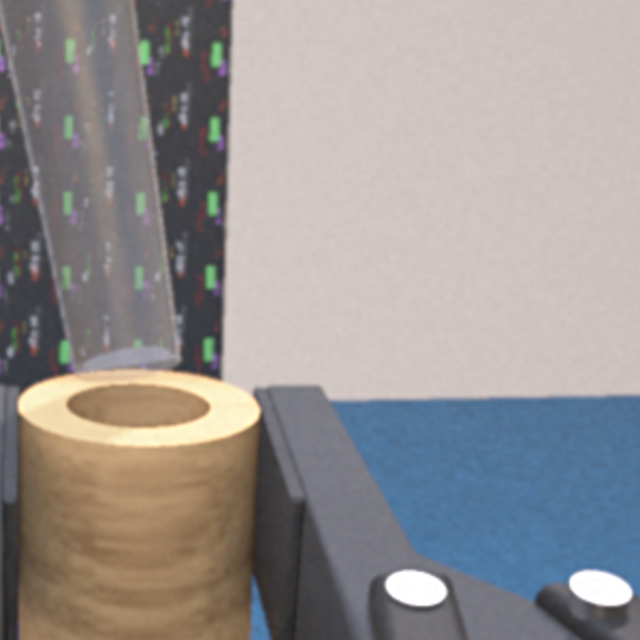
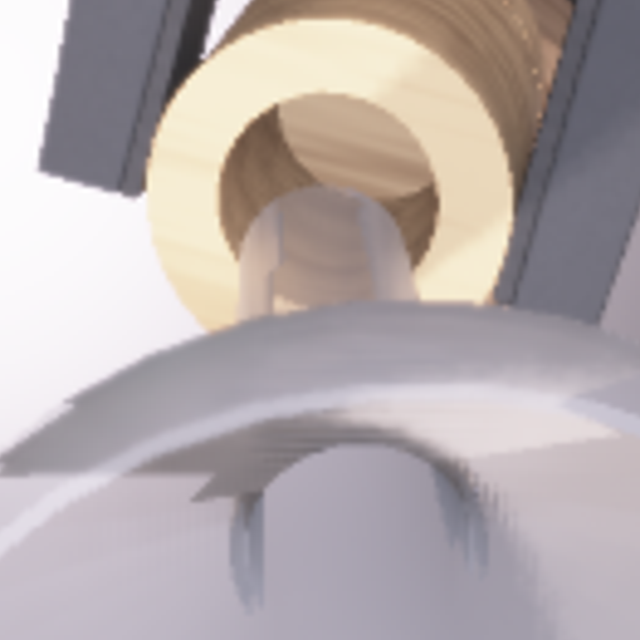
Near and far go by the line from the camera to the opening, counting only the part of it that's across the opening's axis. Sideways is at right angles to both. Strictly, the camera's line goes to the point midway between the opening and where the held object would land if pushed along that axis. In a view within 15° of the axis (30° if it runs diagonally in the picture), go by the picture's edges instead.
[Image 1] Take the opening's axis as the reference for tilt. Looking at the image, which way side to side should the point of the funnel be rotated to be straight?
Left
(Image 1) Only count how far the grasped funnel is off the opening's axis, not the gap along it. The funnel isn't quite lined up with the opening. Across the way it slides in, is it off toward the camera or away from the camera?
away
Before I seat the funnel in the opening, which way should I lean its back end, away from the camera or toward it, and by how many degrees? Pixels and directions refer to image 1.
Toward the camera, by 2 degrees.
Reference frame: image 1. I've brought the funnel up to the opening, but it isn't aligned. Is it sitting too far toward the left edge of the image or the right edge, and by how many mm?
The left edge, 1 mm
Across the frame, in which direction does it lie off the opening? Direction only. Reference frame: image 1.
left
